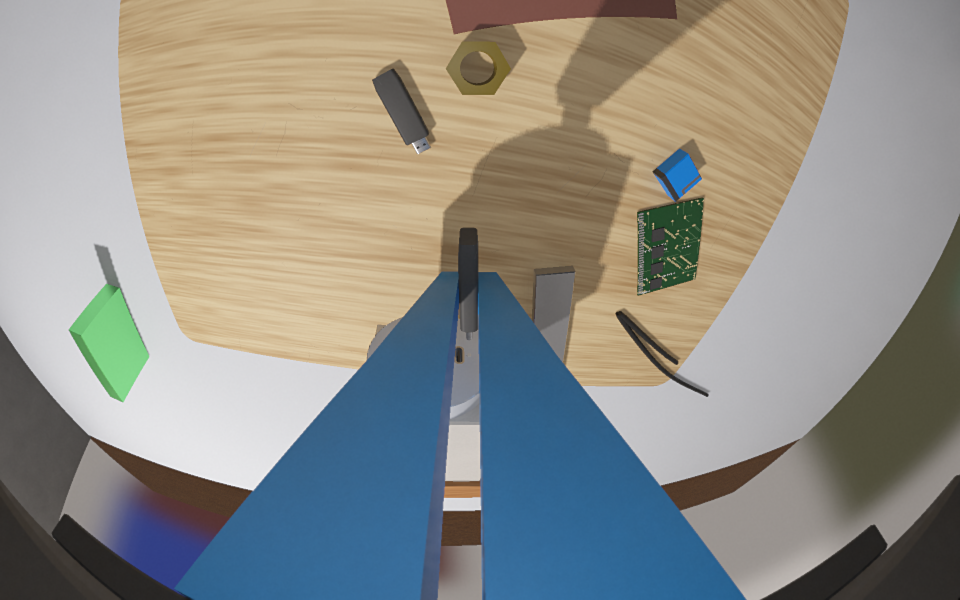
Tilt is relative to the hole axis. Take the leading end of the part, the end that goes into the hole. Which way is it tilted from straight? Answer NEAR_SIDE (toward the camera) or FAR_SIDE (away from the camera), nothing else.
FAR_SIDE
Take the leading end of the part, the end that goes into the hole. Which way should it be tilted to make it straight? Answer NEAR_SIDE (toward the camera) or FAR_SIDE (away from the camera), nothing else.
NEAR_SIDE
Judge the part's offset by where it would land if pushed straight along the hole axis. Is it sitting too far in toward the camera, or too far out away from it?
Too far out away from it
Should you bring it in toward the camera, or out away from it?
In toward the camera
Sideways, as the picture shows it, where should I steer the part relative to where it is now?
Further left
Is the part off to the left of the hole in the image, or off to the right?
It's off to the right.
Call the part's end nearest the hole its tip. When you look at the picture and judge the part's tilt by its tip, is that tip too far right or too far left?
The tip is too far right.
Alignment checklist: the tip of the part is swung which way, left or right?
right
